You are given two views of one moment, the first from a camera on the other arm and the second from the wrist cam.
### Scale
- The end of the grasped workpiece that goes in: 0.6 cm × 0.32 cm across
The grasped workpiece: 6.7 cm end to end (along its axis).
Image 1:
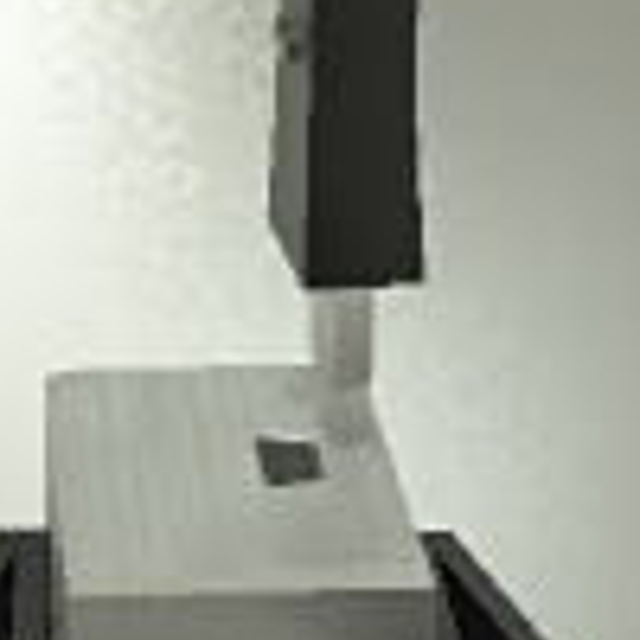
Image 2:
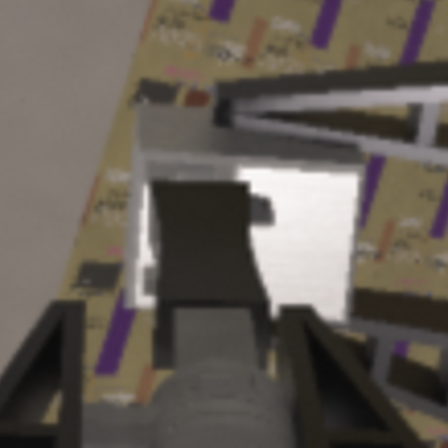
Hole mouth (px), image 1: (291, 458)
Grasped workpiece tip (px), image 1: (342, 373)
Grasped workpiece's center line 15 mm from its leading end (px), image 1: (344, 163)
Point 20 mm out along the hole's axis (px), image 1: (297, 170)
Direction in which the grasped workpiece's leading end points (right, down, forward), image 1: [0.03, 0.96, 0.28]
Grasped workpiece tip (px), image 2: (196, 181)
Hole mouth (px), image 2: (248, 210)
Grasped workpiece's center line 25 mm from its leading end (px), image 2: (205, 270)
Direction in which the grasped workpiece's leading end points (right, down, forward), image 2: [0.04, -0.23, 0.97]
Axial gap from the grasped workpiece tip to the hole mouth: 2.4 mm
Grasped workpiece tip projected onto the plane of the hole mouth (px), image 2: (195, 174)
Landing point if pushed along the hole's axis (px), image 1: (342, 405)
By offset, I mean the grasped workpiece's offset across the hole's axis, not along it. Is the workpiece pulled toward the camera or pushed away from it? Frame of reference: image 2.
pulled
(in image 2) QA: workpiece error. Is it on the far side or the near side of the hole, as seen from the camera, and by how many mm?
Near side, 6.0 mm
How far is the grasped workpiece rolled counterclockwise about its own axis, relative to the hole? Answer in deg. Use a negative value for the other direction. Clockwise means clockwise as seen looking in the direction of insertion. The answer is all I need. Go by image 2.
4
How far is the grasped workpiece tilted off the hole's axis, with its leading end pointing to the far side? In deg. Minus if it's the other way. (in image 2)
-1
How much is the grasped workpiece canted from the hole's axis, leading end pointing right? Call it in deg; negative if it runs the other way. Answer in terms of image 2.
1
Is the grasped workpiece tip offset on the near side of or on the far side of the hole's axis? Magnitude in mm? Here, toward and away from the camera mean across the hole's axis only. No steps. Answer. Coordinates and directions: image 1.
7.8 mm to the far side
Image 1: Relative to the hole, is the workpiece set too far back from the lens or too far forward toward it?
Too far back from the lens, 7.8 mm.
